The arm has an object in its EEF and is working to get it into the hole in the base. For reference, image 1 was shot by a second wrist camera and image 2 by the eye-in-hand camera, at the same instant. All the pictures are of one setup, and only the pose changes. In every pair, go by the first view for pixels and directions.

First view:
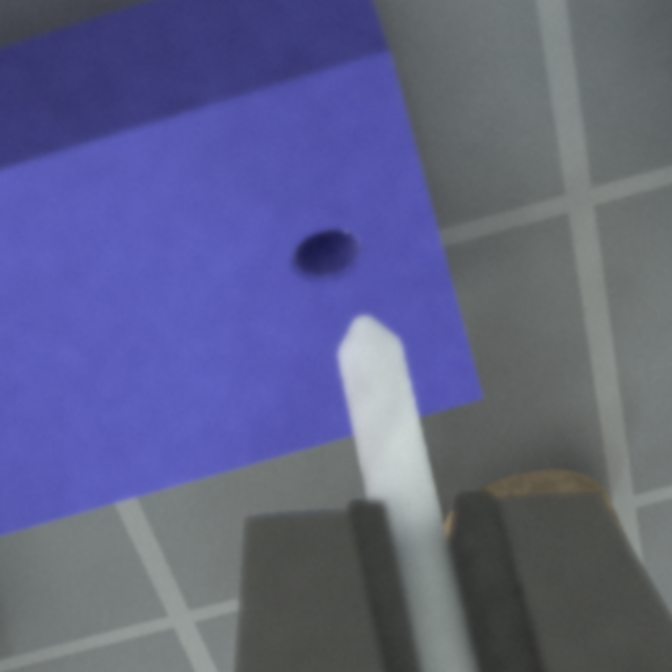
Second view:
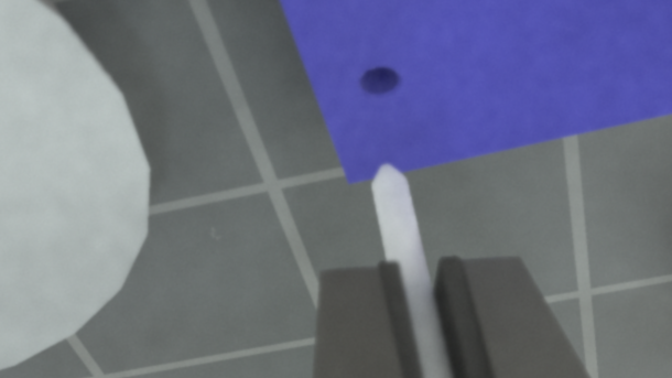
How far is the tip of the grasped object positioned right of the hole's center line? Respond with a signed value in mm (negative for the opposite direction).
1.1

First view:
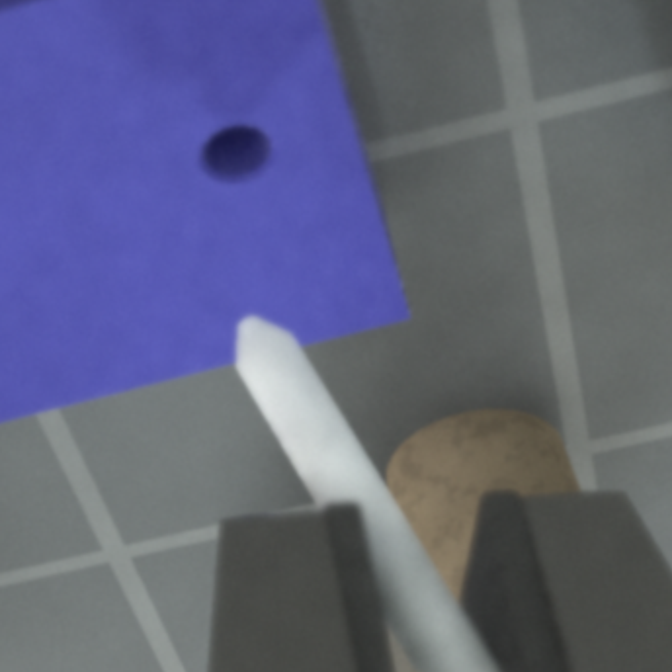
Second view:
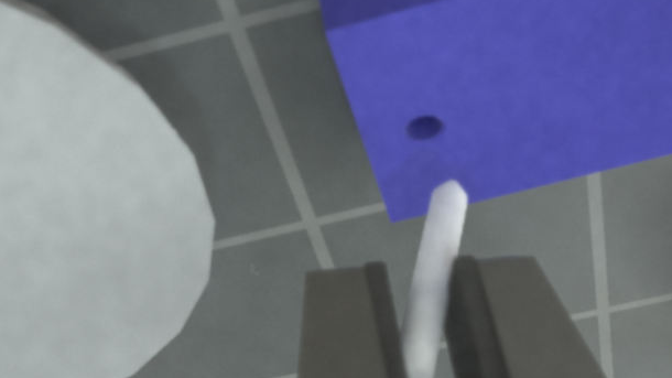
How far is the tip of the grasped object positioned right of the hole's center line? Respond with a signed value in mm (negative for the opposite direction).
-1.2

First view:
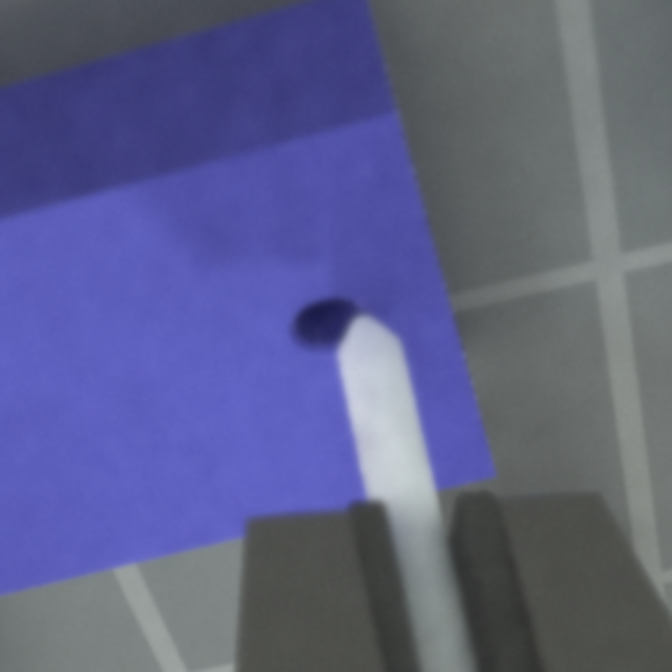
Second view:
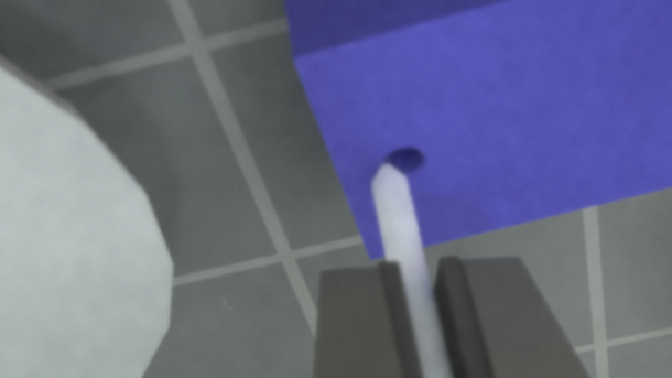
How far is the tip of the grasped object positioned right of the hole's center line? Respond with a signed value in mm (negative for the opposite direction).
2.2

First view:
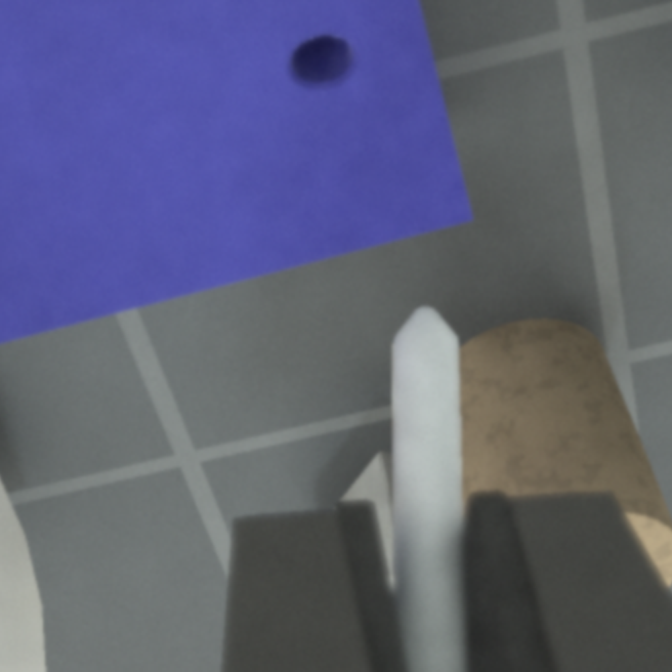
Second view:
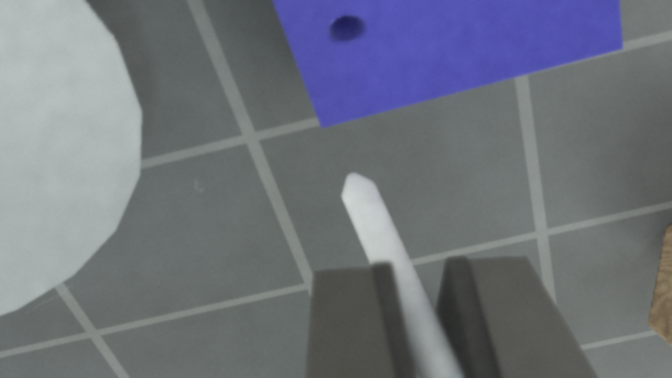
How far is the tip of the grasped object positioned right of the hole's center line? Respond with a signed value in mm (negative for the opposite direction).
2.9
